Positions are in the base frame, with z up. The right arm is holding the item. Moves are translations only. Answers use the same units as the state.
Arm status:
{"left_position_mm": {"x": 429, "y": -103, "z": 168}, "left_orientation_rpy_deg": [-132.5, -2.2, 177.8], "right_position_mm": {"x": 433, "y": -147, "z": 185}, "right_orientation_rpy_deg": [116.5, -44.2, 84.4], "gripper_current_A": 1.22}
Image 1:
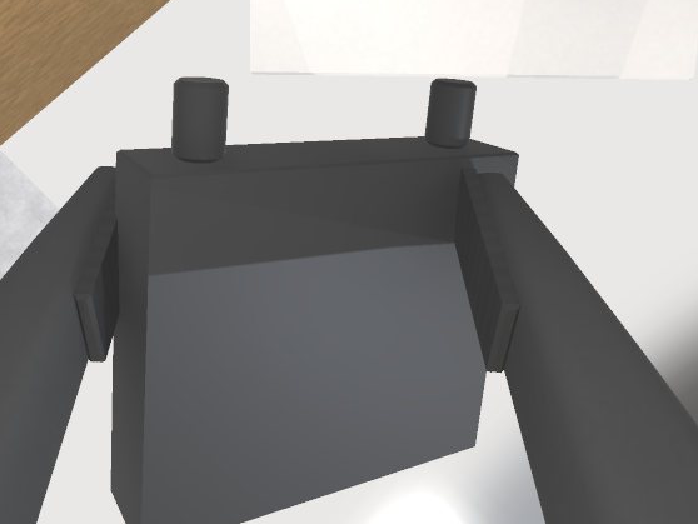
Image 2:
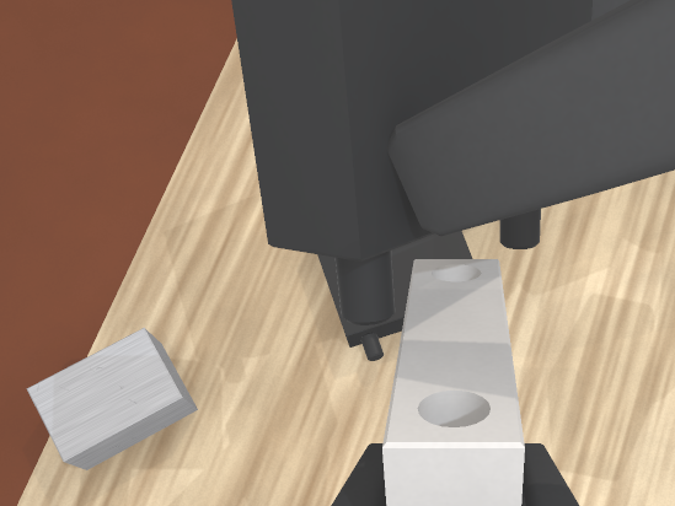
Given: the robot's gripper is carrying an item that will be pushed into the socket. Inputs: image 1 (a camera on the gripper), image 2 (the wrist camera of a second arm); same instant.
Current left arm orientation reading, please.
[-132.5, -2.2, 177.8]
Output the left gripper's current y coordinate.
-103
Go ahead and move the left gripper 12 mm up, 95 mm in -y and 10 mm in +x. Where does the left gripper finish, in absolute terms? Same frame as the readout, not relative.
{"x": 439, "y": -198, "z": 180}
